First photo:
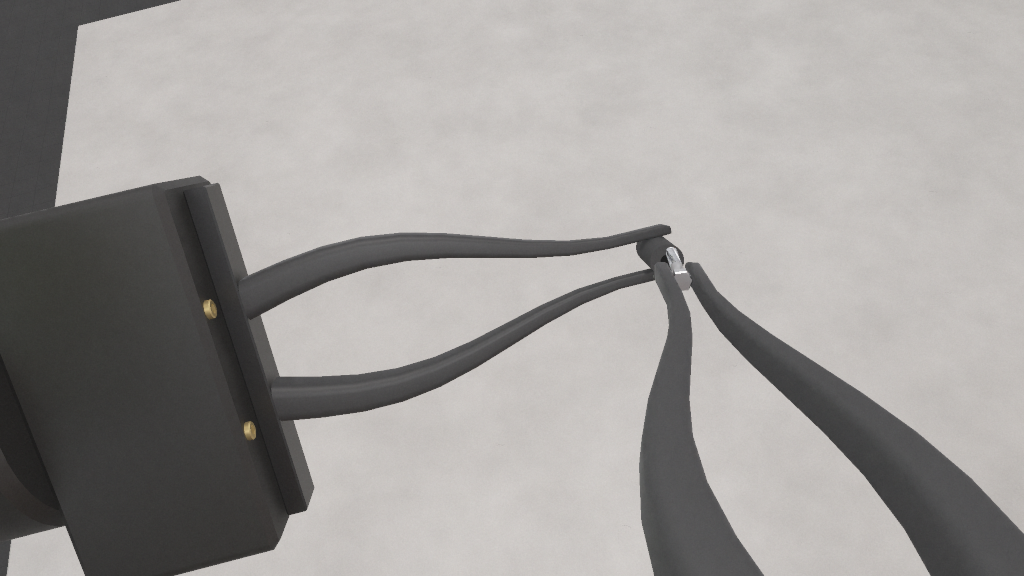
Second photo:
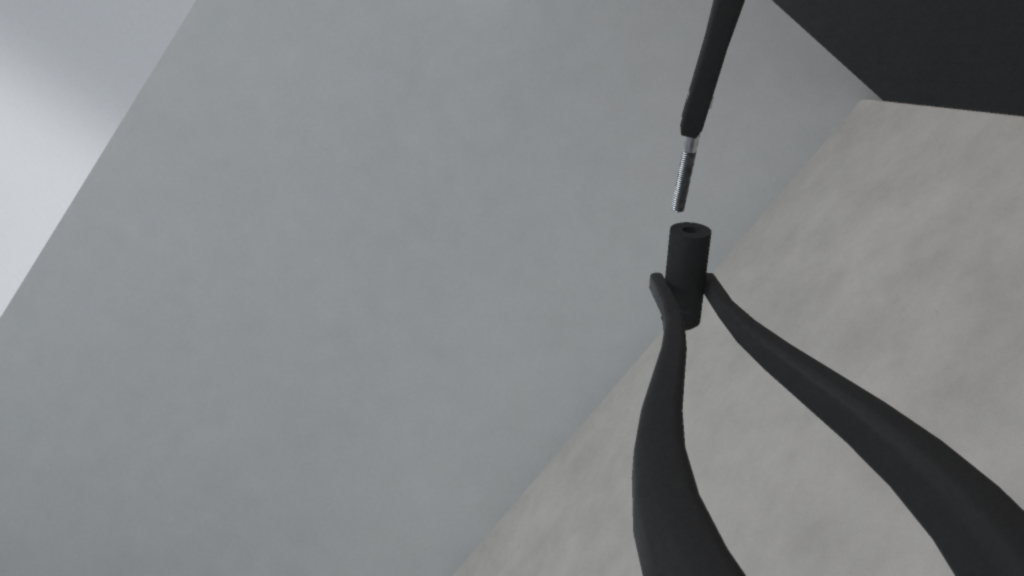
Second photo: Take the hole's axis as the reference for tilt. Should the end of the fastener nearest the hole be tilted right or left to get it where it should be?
right
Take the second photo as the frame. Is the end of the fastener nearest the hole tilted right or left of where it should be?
left
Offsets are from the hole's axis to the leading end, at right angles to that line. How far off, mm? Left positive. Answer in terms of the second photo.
3.3 mm
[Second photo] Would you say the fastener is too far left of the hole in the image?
Yes
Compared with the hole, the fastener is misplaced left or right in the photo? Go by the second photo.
Left
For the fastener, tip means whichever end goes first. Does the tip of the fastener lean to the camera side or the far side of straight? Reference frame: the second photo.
It leans to the far side, by 7°.
